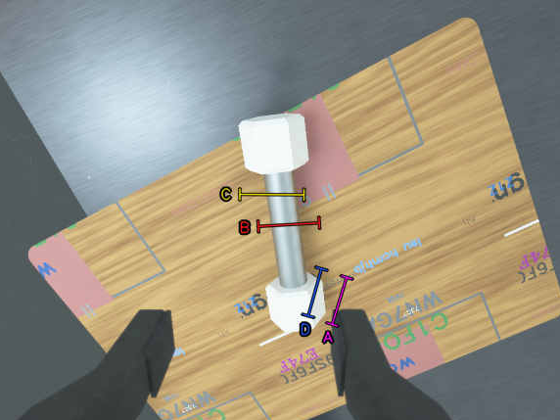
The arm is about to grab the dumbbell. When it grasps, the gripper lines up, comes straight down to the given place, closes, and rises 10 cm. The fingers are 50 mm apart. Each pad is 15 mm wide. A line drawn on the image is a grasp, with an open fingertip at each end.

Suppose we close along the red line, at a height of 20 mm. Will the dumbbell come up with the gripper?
Yes.
